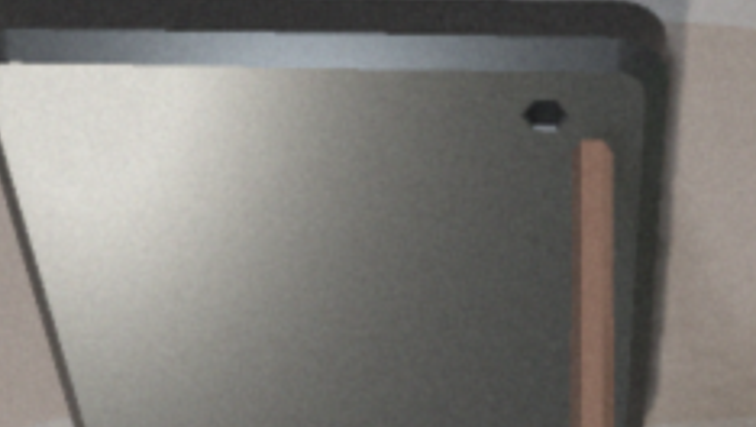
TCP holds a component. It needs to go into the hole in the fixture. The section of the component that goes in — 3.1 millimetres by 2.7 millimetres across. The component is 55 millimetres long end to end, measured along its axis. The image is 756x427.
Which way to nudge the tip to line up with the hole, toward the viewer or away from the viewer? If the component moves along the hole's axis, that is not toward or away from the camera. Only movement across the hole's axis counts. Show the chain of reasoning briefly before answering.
Tip at (591, 150), hole at (544, 115)
Gap along the axis ≈ 6.6 mm
Pushed straight in, it lands at (591, 89)
Its miss has a component of 26.2 px toward the viewer
Scale that way ≈ 8.65 px/mm
Offset = 26.2 / 8.65 = 3.0 mm
Final answer: away
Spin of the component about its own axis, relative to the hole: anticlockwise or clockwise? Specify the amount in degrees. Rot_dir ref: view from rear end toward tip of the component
Can't tell exactly from this view: probably between 17° clockwise and 12° anticlockwise. I'd look again from closer, or from another side.
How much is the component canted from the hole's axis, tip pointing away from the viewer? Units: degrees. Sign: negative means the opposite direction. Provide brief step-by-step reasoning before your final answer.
Tip at (591, 150)
20 mm back along its center line: (592, 352)
If it were straight, that would be at (592, 352)
The difference has a component of 0.0 px away from the viewer
At about 8.37 px/mm, that's 0.0 / 8.37 = 0.0 mm
Its rear end leans asin(0.0 / 20) = 0° that way
Final answer: 0
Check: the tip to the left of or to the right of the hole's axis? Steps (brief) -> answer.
Tip at (591, 150), hole at (544, 115)
Gap along the axis ≈ 6.6 mm
Pushed straight in, it lands at (591, 89)
Its miss has a component of 46.5 px to the right
Scale that way ≈ 12.33 px/mm
Offset = 46.5 / 12.33 = 3.8 mm
Final answer: right
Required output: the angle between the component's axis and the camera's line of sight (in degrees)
47
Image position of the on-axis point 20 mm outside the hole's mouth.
(541, 307)
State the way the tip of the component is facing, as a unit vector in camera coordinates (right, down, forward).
[0.00, -0.78, 0.62]
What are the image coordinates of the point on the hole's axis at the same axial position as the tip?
(543, 175)
